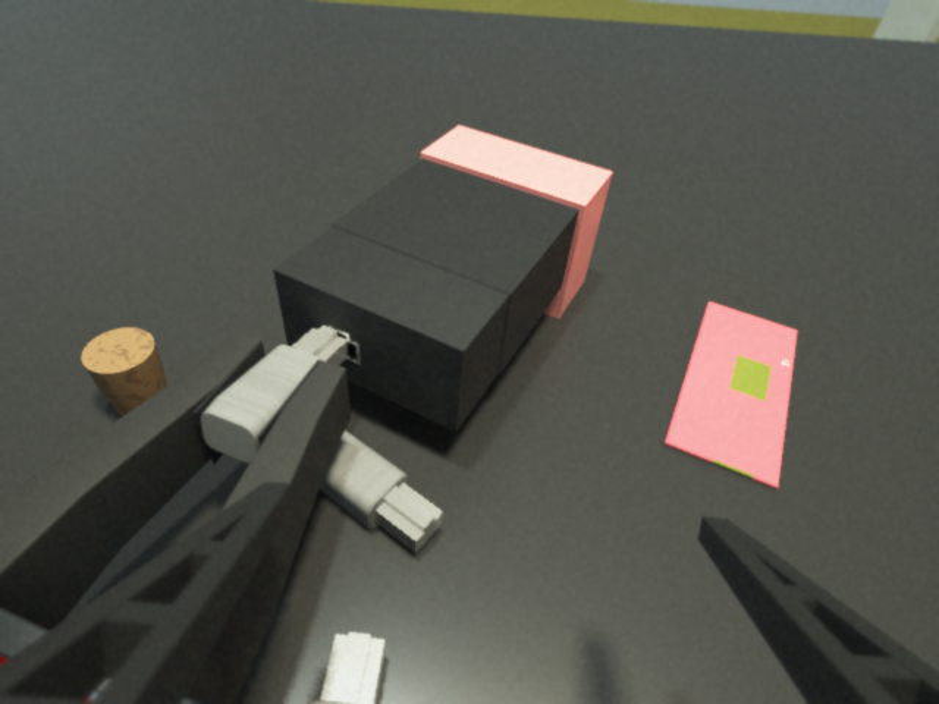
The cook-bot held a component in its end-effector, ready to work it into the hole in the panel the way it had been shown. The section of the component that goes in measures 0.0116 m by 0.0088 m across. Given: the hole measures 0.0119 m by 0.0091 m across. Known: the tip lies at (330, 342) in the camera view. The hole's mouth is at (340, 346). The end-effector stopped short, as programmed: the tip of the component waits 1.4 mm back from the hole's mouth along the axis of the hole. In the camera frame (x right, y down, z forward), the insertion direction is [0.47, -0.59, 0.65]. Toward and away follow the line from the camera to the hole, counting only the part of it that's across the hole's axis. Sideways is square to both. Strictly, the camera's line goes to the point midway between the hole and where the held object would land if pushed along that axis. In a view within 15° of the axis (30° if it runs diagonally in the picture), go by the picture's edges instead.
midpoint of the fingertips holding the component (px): (295, 376)
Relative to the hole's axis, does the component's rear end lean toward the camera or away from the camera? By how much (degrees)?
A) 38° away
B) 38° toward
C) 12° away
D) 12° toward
D
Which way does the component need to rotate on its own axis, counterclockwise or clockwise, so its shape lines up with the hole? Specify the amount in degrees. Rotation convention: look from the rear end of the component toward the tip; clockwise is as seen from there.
0°
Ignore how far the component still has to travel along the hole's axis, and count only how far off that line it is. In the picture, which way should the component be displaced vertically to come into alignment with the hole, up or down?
Down
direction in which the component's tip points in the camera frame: [0.34, -0.50, 0.80]
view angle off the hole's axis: 57°
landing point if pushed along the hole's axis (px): (333, 339)
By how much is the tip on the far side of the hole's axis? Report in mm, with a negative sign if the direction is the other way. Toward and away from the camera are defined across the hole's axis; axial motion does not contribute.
1
